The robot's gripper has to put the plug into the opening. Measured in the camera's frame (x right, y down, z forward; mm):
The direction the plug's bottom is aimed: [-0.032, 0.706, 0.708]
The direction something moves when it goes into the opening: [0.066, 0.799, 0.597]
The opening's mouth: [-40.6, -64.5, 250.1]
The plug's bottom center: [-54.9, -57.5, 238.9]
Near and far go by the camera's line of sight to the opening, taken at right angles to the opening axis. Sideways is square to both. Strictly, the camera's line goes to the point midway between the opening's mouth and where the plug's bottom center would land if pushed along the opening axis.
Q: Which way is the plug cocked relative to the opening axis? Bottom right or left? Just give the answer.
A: Left
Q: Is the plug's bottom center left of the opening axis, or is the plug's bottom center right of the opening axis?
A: Left
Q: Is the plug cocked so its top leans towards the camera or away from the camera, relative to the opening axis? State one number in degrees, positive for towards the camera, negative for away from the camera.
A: 9
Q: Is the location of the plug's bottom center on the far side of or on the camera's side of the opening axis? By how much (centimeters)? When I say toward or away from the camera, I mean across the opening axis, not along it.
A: 0.96 cm to the camera's side
